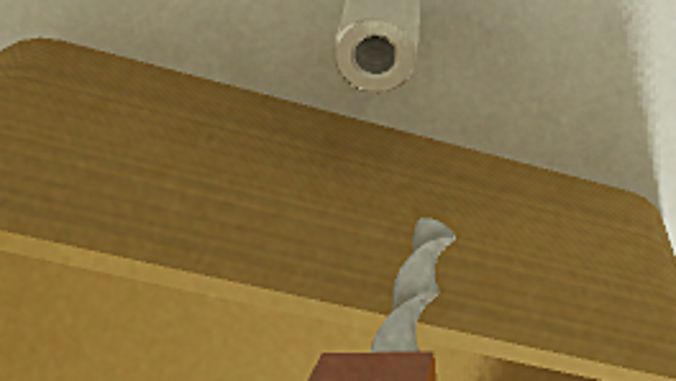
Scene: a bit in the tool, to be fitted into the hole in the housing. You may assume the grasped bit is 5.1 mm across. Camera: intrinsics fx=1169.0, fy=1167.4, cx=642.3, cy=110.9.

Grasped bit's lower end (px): [436, 229]
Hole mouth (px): [375, 56]
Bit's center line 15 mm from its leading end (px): [415, 292]
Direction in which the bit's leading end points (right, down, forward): [-0.01, -0.38, 0.93]
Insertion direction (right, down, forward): [-0.15, -0.41, 0.90]
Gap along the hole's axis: 23.7 mm
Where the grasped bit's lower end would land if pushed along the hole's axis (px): [438, 145]
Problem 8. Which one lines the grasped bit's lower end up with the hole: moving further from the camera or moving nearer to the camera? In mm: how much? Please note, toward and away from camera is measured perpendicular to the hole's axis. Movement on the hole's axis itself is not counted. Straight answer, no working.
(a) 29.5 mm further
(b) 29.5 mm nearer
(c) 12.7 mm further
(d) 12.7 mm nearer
d
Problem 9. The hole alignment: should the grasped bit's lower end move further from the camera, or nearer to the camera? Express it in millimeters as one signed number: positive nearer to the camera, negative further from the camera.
12.7
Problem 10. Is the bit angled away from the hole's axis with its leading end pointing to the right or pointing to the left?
Right
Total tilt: 9°
